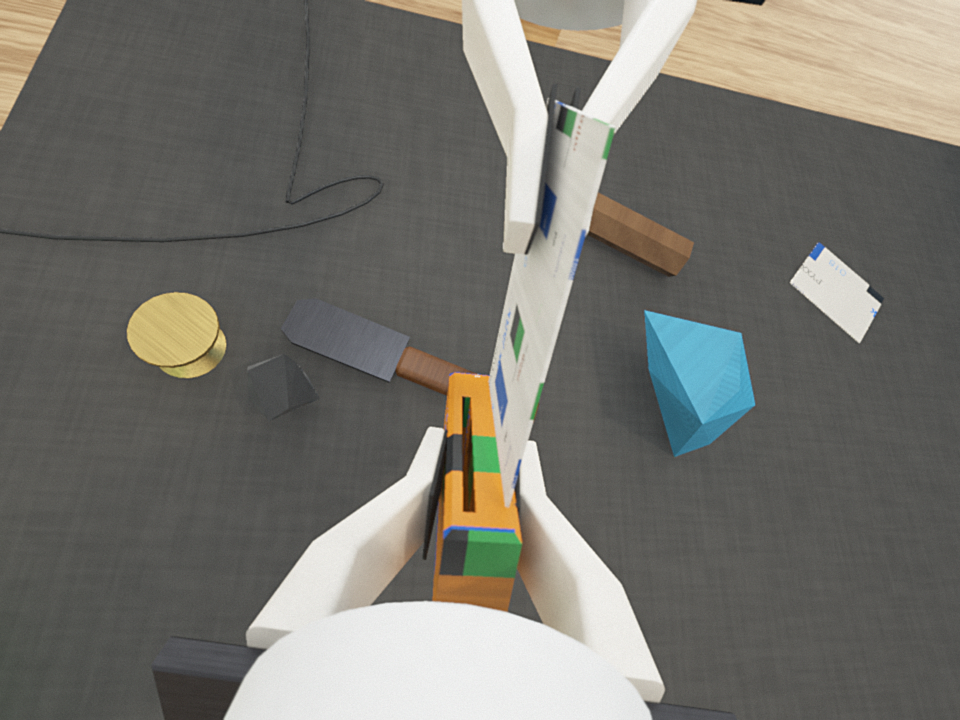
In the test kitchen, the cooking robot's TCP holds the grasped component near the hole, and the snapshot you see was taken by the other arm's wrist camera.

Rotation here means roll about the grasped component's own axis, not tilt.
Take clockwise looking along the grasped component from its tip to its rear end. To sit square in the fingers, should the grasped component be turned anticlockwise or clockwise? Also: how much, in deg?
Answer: anticlockwise, 7 degrees
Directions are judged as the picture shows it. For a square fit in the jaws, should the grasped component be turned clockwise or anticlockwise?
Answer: clockwise
